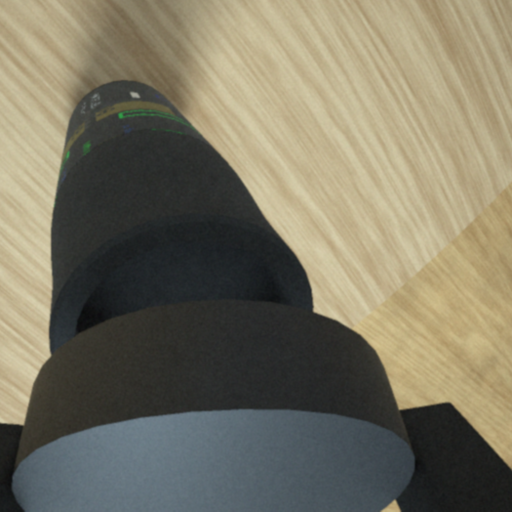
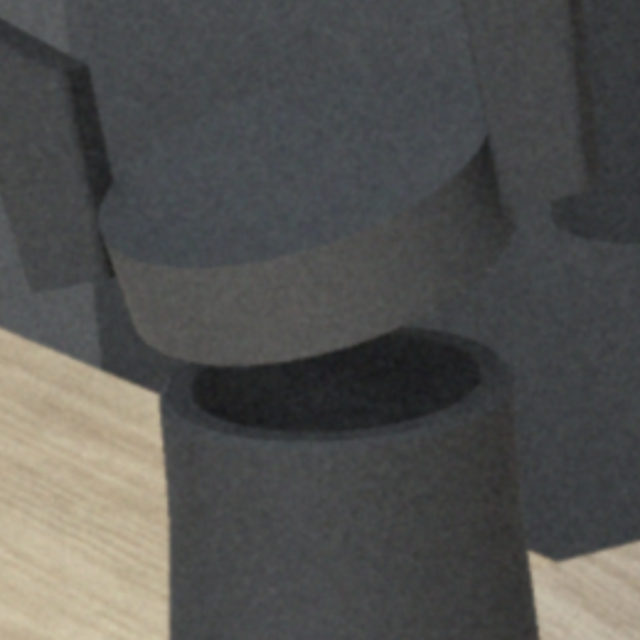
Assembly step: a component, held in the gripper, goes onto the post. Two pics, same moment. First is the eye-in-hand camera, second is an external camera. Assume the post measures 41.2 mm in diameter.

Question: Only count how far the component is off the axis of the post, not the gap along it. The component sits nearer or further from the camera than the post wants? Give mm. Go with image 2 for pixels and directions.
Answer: Nearer, 1.6 mm.
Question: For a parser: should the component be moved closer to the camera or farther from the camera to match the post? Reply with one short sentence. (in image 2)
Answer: It should be moved farther from the camera.
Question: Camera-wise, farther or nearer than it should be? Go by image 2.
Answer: Nearer
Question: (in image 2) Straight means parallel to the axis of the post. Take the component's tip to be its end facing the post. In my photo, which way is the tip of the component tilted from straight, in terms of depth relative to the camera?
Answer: Away from the camera
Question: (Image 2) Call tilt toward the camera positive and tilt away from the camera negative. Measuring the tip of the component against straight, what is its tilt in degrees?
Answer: -9°
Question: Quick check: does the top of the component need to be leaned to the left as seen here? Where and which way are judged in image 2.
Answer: No.
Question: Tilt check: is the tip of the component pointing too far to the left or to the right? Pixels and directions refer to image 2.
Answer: right
